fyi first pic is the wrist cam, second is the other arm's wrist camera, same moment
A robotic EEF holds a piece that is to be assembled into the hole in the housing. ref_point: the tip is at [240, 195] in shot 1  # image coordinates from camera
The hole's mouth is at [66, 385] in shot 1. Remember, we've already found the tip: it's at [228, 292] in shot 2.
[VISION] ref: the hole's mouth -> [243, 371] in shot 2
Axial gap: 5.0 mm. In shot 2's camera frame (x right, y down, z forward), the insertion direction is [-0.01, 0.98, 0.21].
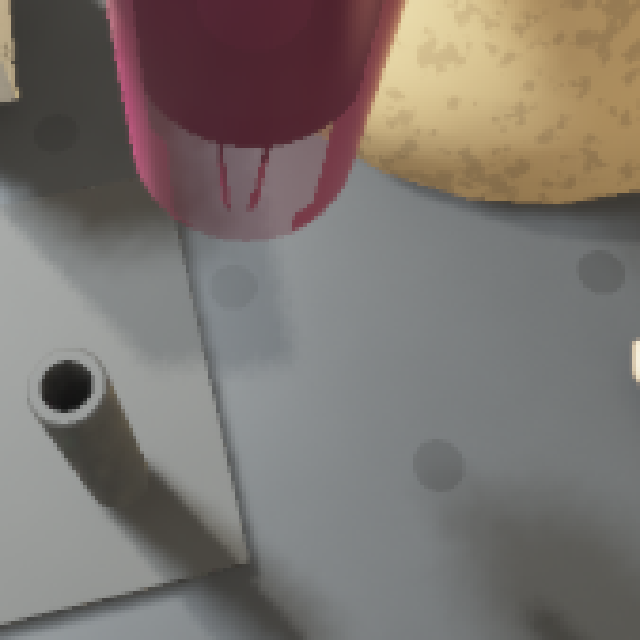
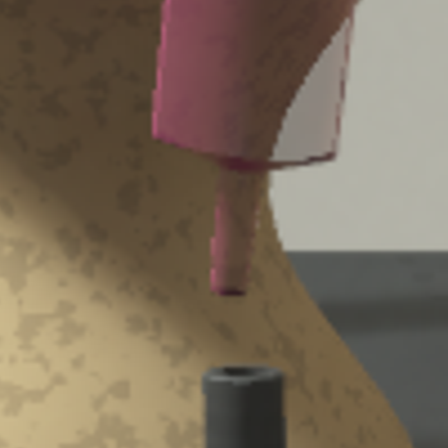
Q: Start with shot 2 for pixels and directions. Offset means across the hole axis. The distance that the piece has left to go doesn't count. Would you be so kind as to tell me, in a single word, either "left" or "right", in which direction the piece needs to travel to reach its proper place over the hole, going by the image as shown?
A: right
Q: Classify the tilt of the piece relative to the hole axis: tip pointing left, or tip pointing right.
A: left
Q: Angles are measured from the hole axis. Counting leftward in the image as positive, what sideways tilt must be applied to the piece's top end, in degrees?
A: 7.3°
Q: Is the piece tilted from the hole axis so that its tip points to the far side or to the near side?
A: far side
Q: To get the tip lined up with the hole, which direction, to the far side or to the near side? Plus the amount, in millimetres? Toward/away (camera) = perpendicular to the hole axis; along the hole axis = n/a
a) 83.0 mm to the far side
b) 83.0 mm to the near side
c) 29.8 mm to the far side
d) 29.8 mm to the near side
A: d
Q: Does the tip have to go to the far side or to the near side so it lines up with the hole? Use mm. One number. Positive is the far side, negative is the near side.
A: -29.8
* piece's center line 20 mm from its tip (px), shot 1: [245, 131]
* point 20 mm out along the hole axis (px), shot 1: [32, 326]
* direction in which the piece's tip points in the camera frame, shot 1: [-0.05, 0.35, 0.94]
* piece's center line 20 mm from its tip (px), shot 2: [245, 139]
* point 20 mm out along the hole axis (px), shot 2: [240, 200]
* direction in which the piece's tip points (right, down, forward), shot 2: [-0.14, 0.96, 0.24]
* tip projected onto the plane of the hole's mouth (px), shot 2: [228, 331]
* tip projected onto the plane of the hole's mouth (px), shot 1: [241, 213]
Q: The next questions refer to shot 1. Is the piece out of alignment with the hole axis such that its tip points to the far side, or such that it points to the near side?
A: far side
